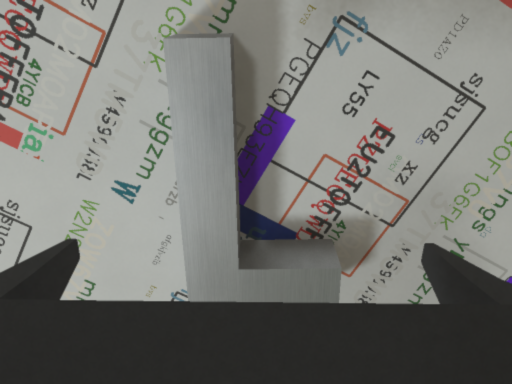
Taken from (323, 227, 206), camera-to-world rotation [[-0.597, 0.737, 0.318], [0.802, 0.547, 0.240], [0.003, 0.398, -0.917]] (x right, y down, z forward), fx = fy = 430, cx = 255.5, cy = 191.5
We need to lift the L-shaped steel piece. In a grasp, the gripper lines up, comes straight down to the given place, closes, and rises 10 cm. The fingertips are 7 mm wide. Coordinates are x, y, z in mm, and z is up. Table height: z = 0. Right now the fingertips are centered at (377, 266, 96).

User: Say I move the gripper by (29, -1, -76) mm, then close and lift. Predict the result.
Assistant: It's held firmly, and lifts cleanly.

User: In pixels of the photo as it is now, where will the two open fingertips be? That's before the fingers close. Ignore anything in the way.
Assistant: (107, 206) and (320, 209)

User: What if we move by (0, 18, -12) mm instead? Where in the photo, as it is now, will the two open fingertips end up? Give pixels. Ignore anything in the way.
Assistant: (140, 257) and (447, 260)

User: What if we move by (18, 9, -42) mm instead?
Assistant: (118, 237) and (370, 240)
